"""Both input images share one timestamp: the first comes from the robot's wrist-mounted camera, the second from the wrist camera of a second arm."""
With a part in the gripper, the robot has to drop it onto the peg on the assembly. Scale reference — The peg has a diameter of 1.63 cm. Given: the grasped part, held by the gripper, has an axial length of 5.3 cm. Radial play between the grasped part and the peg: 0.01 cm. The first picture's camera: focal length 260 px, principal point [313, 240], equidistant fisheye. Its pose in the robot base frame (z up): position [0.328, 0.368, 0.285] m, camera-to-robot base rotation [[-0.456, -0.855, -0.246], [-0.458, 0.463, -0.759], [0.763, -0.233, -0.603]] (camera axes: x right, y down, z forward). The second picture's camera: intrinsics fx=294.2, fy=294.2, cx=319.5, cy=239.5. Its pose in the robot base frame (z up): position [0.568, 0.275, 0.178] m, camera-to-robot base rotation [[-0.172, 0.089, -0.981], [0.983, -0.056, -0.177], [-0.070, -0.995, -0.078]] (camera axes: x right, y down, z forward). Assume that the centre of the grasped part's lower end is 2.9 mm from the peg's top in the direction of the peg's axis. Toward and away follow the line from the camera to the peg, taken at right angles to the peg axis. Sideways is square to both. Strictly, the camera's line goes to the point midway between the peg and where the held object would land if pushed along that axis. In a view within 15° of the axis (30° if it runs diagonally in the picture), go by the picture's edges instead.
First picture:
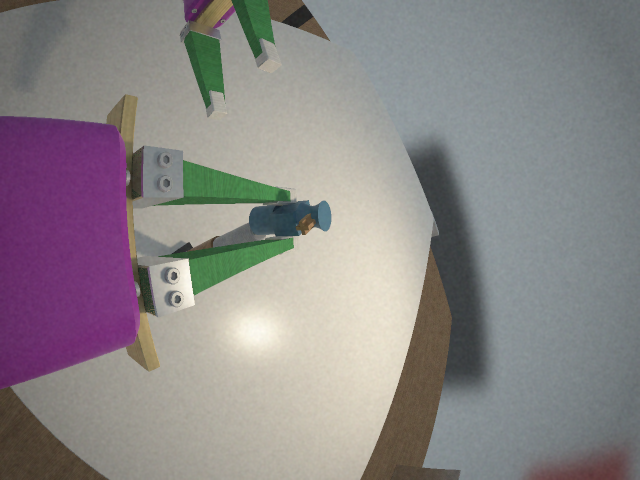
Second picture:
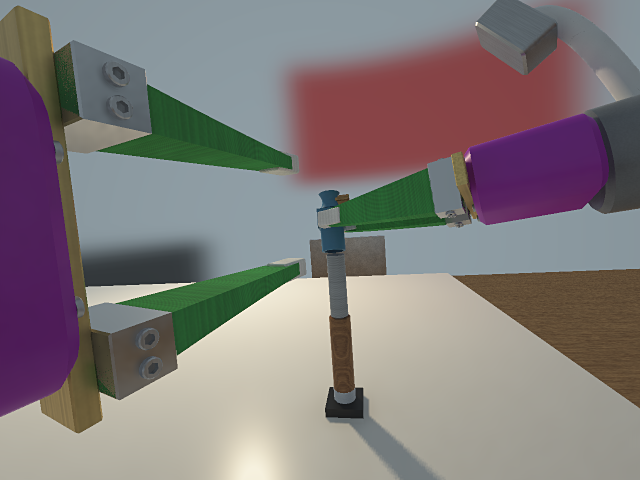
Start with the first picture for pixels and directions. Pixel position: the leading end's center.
[258, 220]
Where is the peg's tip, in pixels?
[259, 229]
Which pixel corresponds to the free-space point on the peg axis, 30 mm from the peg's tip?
[288, 217]
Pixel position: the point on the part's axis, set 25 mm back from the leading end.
[286, 218]
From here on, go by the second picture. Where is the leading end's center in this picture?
[334, 251]
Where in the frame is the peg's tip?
[335, 253]
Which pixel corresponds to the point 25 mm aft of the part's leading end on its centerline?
[331, 223]
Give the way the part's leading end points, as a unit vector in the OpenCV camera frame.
[0.07, 0.98, -0.20]
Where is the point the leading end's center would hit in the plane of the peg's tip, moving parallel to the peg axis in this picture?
[334, 254]
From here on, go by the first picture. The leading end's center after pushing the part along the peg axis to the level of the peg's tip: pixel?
[255, 221]
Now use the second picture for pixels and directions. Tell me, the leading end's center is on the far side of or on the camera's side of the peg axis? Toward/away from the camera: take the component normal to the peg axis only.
camera's side
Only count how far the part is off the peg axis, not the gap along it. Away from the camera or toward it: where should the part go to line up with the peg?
Away from it
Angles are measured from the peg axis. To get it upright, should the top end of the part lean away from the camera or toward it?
toward
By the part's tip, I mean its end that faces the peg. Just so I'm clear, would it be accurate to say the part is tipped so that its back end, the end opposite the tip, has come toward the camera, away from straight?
No
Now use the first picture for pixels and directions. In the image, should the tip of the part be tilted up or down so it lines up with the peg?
down
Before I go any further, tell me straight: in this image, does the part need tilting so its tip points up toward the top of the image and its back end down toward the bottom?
No
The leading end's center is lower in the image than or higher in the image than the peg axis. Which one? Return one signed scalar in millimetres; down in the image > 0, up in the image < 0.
-6.2
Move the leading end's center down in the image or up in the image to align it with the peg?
down
